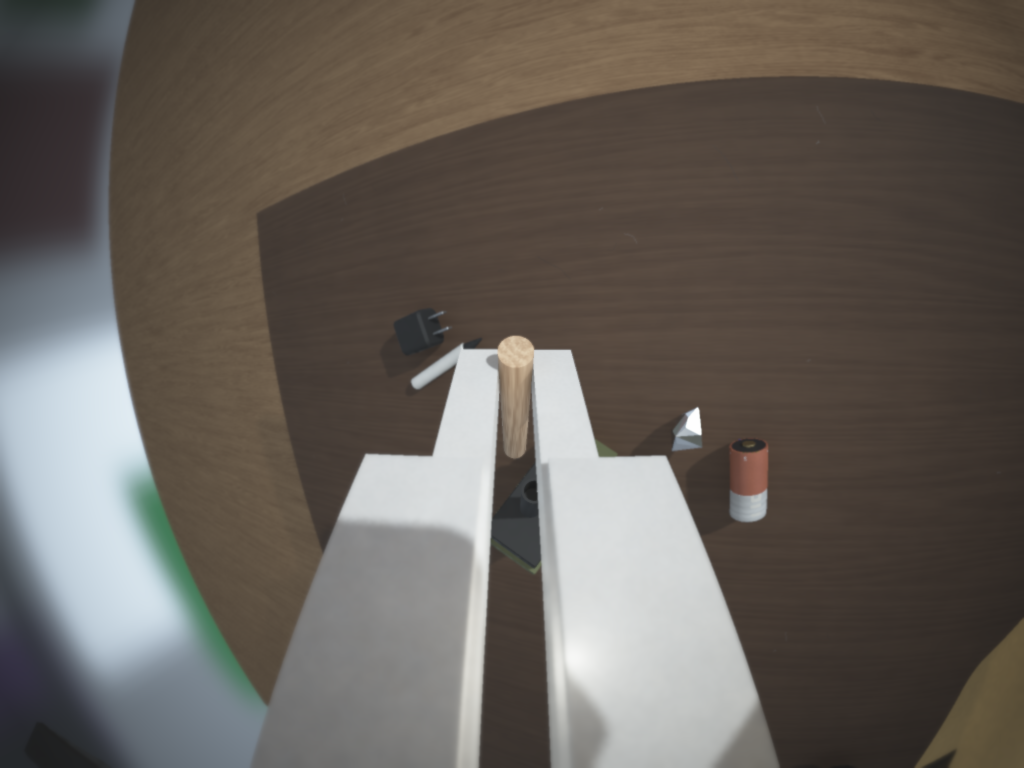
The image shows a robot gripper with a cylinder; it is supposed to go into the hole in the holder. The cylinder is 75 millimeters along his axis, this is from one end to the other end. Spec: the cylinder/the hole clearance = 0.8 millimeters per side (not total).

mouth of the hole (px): (534, 490)
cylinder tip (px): (514, 447)
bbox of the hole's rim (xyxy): [523, 480, 544, 500]
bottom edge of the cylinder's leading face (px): (514, 458)
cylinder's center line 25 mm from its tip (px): (515, 425)
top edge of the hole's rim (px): (534, 480)
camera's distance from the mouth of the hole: 22.0 cm
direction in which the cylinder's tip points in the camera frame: [0.00, 0.45, 0.89]
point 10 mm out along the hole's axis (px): (535, 486)
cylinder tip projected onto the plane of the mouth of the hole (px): (514, 477)
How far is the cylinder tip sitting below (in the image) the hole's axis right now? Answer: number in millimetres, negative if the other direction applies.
-7
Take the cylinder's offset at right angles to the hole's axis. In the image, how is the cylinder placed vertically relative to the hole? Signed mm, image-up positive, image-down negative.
+7 mm
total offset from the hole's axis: 12 mm
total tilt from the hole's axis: 0°
